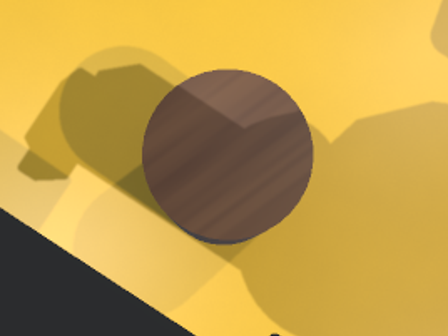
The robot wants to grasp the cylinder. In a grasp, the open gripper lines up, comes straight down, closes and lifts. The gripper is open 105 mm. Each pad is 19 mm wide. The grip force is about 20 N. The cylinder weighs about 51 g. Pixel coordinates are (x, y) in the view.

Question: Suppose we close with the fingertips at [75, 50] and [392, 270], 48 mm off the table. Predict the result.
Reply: It's held firmly, and lifts cleanly.
